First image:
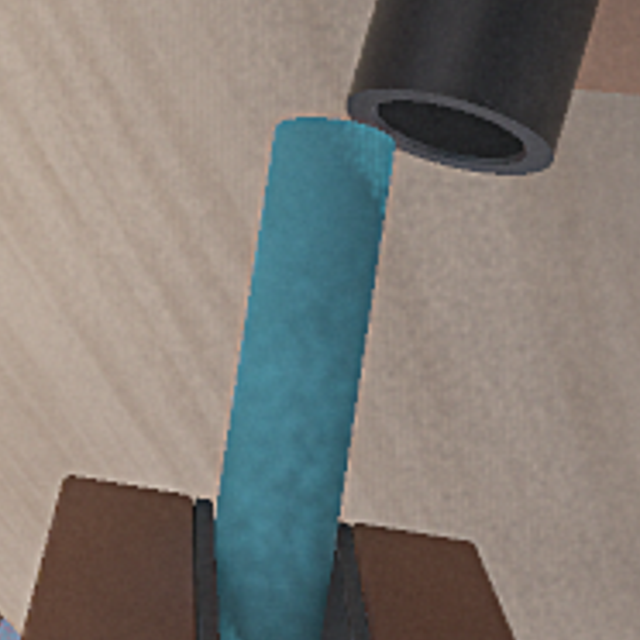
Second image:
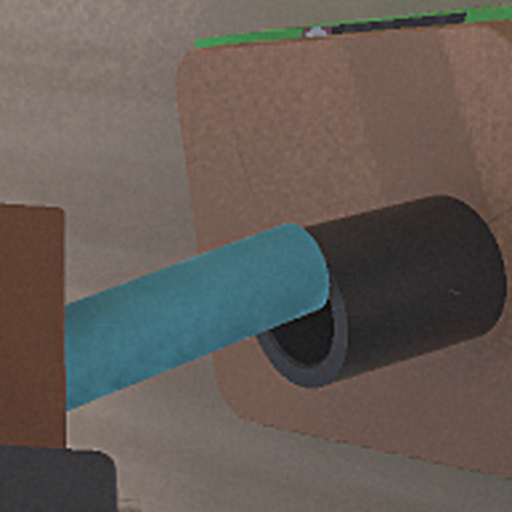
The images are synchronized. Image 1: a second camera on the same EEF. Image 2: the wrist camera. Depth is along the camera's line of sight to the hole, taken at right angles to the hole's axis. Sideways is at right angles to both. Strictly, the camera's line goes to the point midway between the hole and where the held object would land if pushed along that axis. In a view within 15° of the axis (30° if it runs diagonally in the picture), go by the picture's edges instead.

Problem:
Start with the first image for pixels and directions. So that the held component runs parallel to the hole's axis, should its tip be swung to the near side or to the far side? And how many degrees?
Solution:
1 degree to the far side
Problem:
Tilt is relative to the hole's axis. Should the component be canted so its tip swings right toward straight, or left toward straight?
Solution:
Right
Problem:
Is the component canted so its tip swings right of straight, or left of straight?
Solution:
Left
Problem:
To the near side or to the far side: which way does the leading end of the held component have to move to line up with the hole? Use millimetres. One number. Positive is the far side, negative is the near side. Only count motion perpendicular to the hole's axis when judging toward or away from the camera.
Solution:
2.5
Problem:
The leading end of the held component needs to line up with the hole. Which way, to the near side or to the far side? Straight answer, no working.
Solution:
Far side
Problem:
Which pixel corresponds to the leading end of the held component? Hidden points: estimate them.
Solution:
(335, 136)
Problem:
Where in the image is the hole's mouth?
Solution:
(448, 133)
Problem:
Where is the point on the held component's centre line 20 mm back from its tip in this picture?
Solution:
(292, 419)
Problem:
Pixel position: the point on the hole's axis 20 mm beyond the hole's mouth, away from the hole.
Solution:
(369, 402)
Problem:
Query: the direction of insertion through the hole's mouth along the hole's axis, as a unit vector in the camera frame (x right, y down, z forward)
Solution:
[0.29, -0.96, 0.08]
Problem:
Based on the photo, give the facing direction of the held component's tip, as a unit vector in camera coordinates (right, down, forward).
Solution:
[0.15, -0.99, 0.07]
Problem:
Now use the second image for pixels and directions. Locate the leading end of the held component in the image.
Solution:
(300, 266)
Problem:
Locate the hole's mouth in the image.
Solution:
(294, 310)
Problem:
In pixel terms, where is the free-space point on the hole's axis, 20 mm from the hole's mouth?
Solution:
(130, 356)
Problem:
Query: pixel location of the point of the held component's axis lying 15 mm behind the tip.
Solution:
(170, 316)
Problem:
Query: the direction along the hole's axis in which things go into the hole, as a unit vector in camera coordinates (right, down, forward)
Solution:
[0.84, -0.07, 0.54]
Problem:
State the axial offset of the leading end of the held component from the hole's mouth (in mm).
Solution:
3.3
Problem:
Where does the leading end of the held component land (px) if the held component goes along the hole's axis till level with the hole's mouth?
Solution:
(326, 259)
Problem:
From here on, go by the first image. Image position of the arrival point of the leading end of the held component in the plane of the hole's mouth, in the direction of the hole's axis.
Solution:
(348, 92)
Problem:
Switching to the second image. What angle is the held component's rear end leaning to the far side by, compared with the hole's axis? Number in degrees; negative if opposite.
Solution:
6
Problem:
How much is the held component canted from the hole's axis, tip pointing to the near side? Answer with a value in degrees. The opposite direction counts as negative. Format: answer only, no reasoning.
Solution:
6
